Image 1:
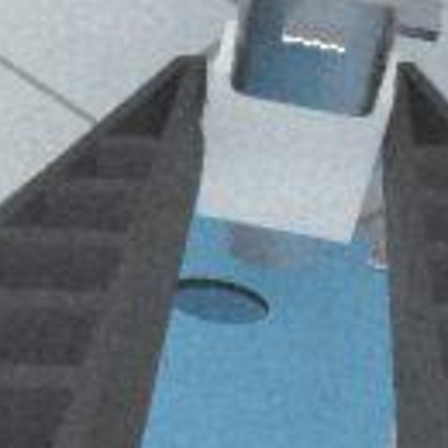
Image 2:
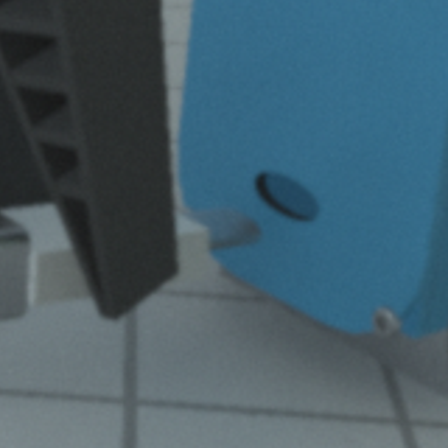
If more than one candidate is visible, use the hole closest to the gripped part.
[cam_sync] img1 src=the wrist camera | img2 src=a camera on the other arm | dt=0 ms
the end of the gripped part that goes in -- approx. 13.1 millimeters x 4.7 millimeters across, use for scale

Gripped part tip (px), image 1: [267, 254]
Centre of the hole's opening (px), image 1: [216, 300]
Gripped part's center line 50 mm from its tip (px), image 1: [317, 18]
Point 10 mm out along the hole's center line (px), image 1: [213, 261]
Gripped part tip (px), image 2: [239, 225]
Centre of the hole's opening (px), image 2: [286, 196]
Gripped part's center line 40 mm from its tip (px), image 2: [18, 256]
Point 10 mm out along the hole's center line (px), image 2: [239, 206]
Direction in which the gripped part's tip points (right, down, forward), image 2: [0.81, -0.05, 0.58]
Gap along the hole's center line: 4 mm
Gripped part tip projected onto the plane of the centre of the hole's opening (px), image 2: [256, 221]
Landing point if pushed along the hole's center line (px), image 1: [267, 269]
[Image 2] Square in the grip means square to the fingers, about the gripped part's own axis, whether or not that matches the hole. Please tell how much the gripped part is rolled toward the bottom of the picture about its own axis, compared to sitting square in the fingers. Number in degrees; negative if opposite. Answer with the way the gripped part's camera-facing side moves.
6
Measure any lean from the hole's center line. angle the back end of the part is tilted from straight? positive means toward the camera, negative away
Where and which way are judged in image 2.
-6°
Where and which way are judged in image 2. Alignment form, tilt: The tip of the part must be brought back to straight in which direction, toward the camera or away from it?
The tip must be brought back 6° away from the camera.
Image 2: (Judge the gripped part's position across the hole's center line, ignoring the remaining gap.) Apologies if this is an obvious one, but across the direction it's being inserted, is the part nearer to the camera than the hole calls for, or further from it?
further
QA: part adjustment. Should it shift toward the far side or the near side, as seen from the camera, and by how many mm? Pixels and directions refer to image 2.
Near side, 8 mm
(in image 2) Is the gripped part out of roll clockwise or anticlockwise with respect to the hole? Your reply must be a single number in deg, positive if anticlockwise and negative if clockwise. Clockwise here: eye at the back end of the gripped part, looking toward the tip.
4
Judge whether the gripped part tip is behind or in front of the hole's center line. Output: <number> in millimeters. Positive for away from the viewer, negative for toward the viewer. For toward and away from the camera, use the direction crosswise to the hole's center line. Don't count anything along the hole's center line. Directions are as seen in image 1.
4
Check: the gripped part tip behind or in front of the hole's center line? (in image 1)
Behind
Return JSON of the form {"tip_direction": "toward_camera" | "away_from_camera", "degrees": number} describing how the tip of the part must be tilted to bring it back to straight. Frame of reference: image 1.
{"tip_direction": "toward_camera", "degrees": 3}
